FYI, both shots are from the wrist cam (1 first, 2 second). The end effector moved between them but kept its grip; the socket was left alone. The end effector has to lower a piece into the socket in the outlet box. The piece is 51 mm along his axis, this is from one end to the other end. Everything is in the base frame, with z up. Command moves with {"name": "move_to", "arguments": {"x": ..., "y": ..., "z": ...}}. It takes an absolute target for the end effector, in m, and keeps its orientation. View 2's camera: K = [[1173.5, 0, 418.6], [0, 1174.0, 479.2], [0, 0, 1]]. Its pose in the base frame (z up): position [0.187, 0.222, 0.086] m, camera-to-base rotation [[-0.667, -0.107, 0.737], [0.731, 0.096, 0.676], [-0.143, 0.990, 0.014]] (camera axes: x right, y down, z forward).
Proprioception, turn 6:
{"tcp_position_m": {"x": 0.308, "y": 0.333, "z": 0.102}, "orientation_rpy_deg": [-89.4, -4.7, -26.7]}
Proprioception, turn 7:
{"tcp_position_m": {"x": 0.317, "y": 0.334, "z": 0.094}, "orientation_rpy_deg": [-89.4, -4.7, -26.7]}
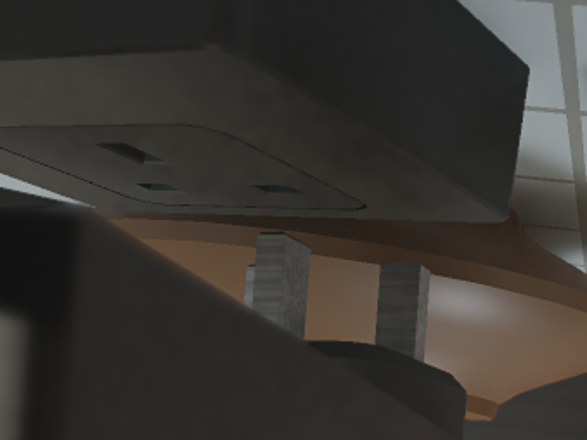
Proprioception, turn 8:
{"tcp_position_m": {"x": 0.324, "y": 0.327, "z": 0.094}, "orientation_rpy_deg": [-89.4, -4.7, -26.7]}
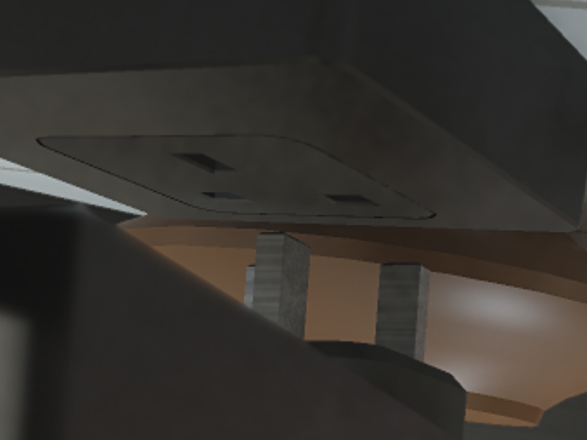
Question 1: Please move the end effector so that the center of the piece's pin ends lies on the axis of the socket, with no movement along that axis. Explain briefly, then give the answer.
Now at {"x": 0.324, "y": 0.327, "z": 0.094}
Move by {"x": 0.002, "y": -0.011, "z": 0.000}
x: 0.324 + 0.002 = 0.326
y: 0.327 - 0.011 = 0.316
z: 0.094 + 0.000 = 0.094
=> {"name": "move_to", "arguments": {"x": 0.326, "y": 0.316, "z": 0.094}}
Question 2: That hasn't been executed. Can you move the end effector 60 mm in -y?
{"name": "move_to", "arguments": {"x": 0.324, "y": 0.267, "z": 0.094}}
